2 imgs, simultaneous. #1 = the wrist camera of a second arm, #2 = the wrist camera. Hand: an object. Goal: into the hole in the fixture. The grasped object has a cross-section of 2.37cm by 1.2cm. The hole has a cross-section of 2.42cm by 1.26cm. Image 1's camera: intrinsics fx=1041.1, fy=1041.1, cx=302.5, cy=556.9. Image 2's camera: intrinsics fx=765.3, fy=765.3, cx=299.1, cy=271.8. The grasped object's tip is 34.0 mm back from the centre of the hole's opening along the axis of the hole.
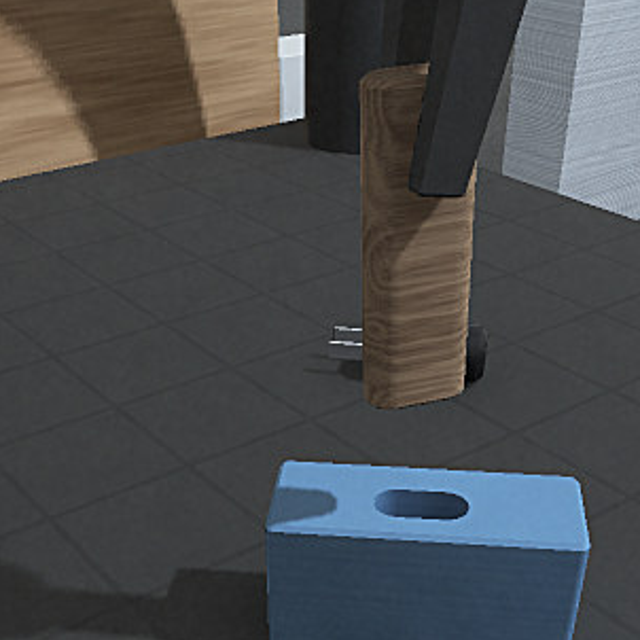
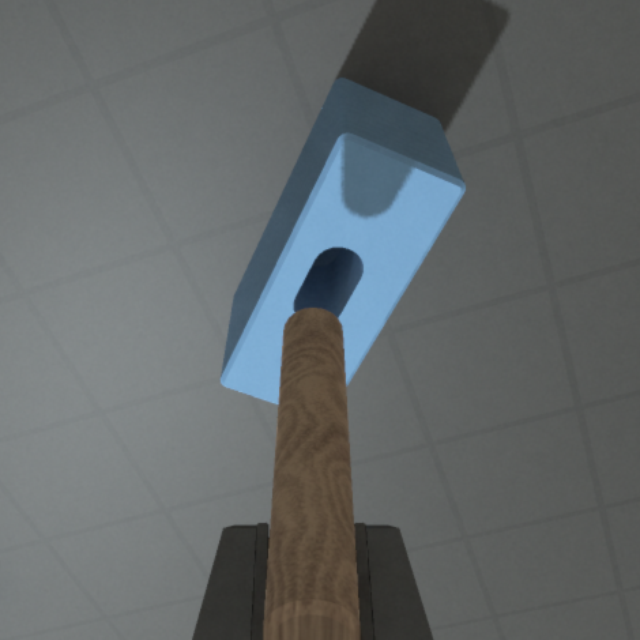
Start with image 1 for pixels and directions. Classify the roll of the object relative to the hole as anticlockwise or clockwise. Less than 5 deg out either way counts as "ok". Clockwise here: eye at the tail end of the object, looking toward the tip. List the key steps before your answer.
Across its tip, its midline runs from (370, 403) to (456, 386)
Matched to the hole, that would run from (368, 394) to (460, 395)
So it's rolled about 23° anticlockwise
Answer: anticlockwise
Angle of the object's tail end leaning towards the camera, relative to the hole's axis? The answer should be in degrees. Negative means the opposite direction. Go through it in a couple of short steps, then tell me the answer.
If it were straight, the object would be seen about 62° from end-on
It's seen about 61° from end-on
Its tail end leans 62 - 61 = 1° nearer to the camera, so its tip points further from the camera
Answer: 1
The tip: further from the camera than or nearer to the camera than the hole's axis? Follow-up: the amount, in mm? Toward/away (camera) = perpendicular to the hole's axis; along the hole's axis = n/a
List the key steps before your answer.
Image 1: tip at (413, 394), hole at (421, 504)
Image 2: tip at (312, 353), hole at (327, 287)
Let g be the gap along the axis, d the offset away from image 1's camera, and s the offset to the right in image 1
s ≈ -3.6 mm
In image 1 it looks 24.9 mm out along the axis: 0.83 g + 0.56 d = 24.9
In image 2 it looks -3.5 mm across the axis (right is positive): 0.89 d - 0.45 s = -3.5
Solving: g = 33.9 mm, d = -5.8 mm
Answer: nearer, 5.8 mm
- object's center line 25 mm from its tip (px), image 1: (416, 292)
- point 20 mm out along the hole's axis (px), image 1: (426, 435)
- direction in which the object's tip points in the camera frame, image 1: [0.05, 0.79, 0.62]
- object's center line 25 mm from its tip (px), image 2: (312, 435)
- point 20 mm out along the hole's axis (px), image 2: (329, 335)
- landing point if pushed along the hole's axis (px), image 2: (312, 268)
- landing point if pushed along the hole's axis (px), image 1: (405, 516)
